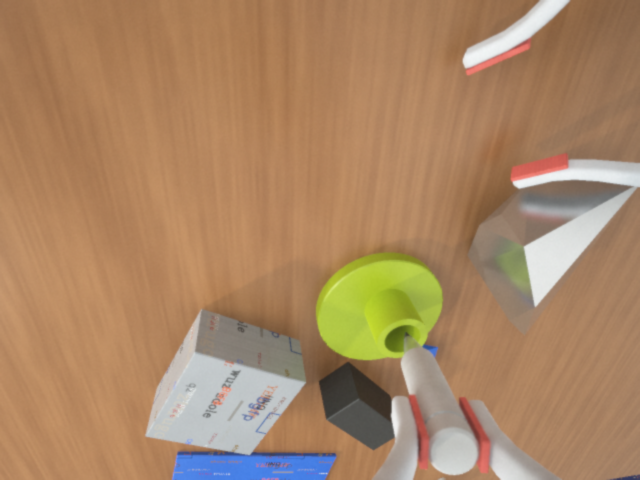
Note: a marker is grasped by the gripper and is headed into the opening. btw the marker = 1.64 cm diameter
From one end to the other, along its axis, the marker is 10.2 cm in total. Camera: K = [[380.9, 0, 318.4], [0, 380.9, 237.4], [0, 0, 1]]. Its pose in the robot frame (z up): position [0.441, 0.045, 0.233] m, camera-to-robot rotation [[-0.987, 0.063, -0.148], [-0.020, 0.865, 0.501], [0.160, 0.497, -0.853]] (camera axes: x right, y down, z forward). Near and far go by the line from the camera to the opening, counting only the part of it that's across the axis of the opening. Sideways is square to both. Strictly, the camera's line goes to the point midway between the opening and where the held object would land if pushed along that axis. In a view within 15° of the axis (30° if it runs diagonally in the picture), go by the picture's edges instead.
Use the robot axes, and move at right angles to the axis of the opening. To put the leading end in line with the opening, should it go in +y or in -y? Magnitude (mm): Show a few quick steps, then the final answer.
Move right ≈ -3.4 mm, along [-0.90, -0.44, 0.00]
Move away from the camera ≈ 3.7 mm, along [-0.44, 0.90, 0.00]
y: -3.4 × -0.44 + 3.7 × 0.9 = 4.8 mm
Answer: 4.8 mm +y
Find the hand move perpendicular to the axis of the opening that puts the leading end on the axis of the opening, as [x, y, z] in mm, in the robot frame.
[1.4, 4.8, 0.0]
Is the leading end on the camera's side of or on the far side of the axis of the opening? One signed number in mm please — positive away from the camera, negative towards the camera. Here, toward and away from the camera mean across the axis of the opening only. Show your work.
Leading end at (406, 333), opening at (402, 339)
Gap along the axis ≈ 0.5 mm
Pushed straight in, it lands at (405, 332)
Its miss has a component of 4.3 px towards the camera
Scale that way ≈ 1.17 px/mm
Offset = 4.3 / 1.17 = 3.7 mm
Answer: -3.7
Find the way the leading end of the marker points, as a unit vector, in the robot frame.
[-0.23, 0.39, -0.89]
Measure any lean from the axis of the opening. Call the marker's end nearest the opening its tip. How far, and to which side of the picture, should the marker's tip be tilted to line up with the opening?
2° to the left
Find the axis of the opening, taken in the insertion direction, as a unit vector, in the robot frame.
[0.00, 0.00, -1.00]
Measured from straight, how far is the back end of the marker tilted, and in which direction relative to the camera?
27°, toward the camera
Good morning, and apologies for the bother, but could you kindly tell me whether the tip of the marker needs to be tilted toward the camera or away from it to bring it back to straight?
Toward
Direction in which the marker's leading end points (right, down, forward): [0.08, -0.12, 0.99]
